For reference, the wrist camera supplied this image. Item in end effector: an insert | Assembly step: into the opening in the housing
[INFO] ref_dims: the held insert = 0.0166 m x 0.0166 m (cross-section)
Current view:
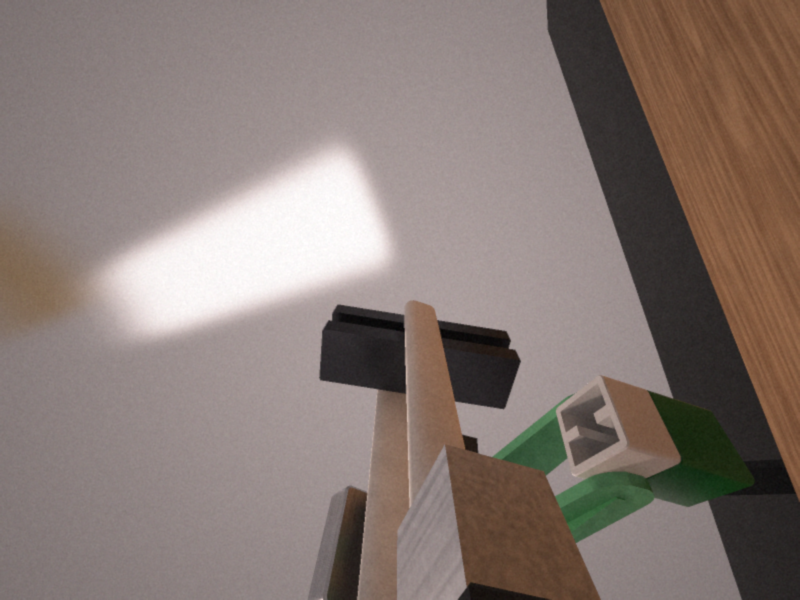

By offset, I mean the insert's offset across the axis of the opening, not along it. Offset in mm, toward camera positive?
2 mm
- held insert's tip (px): (506, 368)
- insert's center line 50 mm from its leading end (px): (339, 342)
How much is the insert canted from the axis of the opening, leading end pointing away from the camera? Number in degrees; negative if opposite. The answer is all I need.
-9
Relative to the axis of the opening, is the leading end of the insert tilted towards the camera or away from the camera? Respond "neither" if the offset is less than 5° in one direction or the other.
towards
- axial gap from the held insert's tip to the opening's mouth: 31 mm
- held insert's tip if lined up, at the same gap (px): (495, 397)
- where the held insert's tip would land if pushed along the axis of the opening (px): (597, 397)
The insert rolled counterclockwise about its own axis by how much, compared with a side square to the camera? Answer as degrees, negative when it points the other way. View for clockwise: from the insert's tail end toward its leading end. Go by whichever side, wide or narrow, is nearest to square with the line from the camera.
-31
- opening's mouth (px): (586, 424)
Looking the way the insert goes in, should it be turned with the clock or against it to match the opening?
With it
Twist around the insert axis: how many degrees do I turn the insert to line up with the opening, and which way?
19°, clockwise
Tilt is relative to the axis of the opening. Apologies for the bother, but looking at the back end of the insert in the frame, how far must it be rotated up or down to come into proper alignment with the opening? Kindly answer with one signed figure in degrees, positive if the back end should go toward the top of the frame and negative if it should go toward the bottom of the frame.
+8°
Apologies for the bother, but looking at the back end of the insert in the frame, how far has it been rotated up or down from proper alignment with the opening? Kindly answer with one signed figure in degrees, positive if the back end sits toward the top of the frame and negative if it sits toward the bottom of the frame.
-8°
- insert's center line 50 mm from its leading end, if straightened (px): (343, 317)
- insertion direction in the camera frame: [0.94, 0.31, 0.14]
